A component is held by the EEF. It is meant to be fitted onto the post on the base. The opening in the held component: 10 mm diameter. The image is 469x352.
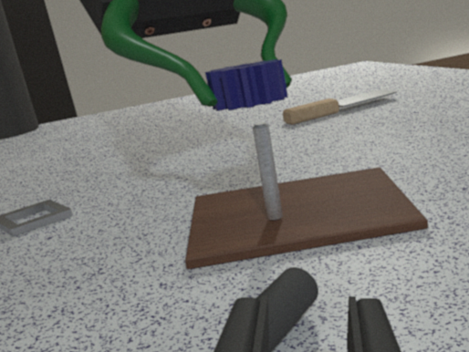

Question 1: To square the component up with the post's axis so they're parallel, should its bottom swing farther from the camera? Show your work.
If it were straight, the component would be seen about 80° from end-on
It's seen about 84° from end-on
Its tail end leans 84 - 80 = 4° farther from the camera, so its bottom points closer to the camera
Answer: Yes
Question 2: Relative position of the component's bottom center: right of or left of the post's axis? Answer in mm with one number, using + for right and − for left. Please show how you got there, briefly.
Bottom at [250, 103], post at [260, 123]
Gap along the axis ≈ 10.4 mm
Pushed straight on, it lands at [254, 124]
Its miss has a component of 5.9 px left
Scale that way ≈ 2.03 px/mm
Offset = 5.9 / 2.03 = 2.9 mm
Answer: -2.9
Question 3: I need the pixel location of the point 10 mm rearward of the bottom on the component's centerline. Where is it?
[246, 82]
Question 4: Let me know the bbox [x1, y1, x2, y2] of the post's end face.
[254, 122, 265, 124]
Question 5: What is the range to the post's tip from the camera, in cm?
29.1 cm
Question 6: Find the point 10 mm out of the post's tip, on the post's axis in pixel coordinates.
[256, 103]
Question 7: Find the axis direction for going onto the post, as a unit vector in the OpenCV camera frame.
[0.11, 0.91, 0.39]
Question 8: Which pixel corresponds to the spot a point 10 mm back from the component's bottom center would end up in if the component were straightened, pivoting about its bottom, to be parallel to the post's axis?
[247, 82]
